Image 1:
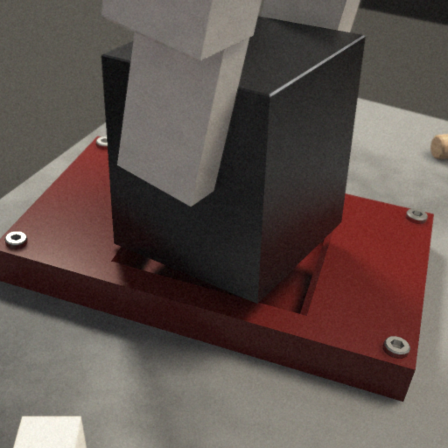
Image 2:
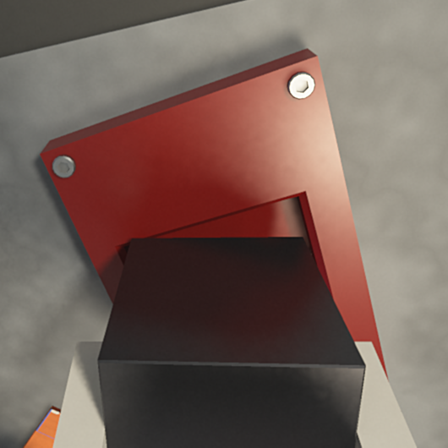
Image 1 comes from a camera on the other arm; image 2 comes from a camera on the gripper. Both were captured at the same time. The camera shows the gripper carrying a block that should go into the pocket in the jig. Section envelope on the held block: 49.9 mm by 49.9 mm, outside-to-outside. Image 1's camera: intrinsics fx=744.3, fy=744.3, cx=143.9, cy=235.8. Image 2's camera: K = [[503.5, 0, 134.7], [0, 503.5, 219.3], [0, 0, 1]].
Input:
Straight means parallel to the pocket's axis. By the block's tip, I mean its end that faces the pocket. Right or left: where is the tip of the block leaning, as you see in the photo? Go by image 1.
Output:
right

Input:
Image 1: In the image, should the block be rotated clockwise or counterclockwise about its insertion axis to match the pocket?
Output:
counterclockwise

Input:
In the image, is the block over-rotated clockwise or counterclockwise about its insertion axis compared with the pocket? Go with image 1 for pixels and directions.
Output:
clockwise

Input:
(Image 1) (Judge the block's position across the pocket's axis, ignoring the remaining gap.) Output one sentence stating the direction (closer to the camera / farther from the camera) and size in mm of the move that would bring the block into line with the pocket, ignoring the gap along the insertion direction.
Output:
Move it 6 mm farther from the camera.

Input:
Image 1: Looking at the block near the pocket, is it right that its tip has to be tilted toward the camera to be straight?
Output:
No

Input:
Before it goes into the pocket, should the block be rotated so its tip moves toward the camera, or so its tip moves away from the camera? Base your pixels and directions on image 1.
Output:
It should be rotated so its tip moves away from the camera.
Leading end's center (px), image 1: [229, 233]
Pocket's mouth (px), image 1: [232, 233]
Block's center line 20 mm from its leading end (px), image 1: [231, 176]
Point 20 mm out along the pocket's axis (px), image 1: [240, 179]
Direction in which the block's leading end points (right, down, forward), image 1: [0.03, 0.84, 0.54]
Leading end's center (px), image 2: [215, 309]
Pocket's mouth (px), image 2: [233, 297]
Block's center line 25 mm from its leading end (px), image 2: [218, 359]
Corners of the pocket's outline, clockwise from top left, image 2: [123, 249], [300, 198], [337, 341], [179, 375]
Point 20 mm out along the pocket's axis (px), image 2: [239, 339]
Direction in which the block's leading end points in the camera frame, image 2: [0.11, -0.37, 0.92]
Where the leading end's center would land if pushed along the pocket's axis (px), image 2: [214, 302]
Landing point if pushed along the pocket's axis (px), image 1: [227, 244]

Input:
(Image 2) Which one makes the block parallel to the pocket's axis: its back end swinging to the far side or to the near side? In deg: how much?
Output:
6° to the far side

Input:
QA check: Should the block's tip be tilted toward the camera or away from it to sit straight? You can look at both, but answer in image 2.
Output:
The tip should be tilted 6° toward the camera.
